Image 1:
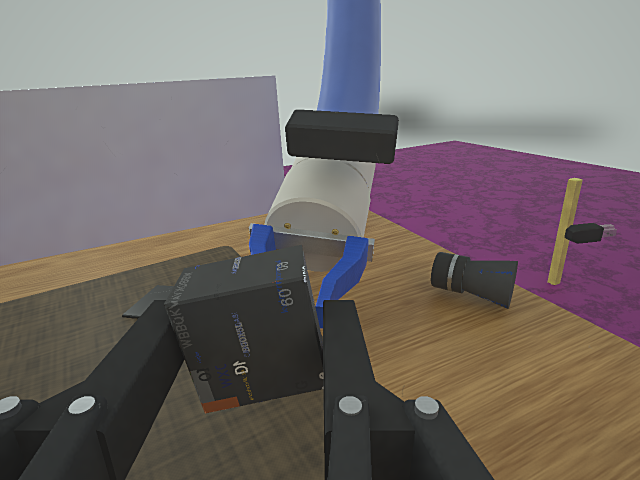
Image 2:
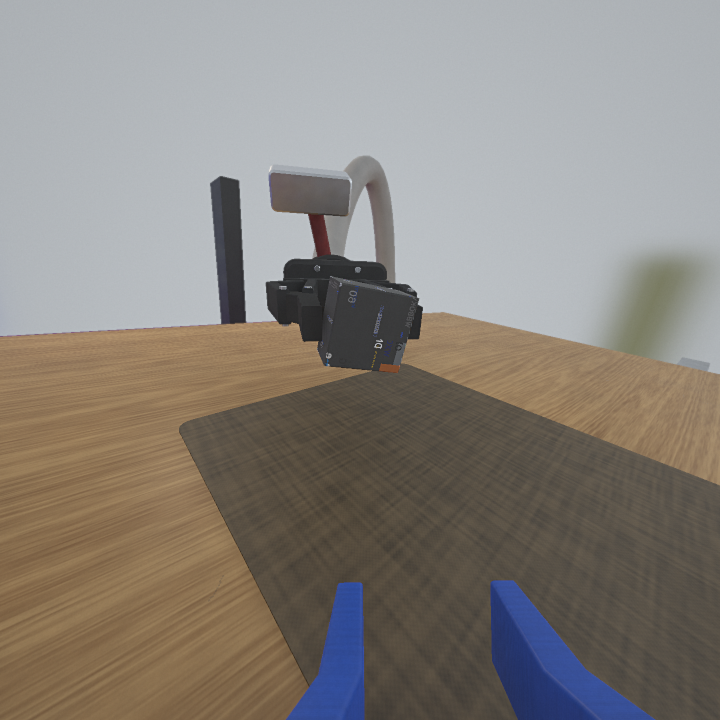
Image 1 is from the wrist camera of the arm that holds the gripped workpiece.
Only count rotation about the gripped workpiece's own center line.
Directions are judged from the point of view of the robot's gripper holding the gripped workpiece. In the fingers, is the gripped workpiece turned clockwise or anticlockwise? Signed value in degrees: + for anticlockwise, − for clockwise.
10
